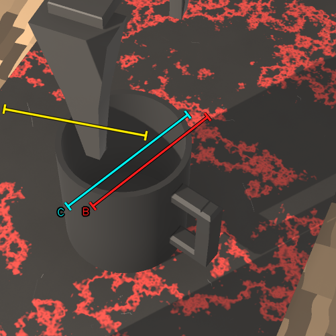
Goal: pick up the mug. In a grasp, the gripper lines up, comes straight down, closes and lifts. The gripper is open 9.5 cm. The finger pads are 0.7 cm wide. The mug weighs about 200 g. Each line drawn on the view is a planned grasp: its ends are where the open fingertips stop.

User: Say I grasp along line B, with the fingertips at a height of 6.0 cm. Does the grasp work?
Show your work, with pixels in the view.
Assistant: Open fingertips: (92, 206) and (207, 116)
Way in: a finger hits the mug at (93, 186).
Answer: No.
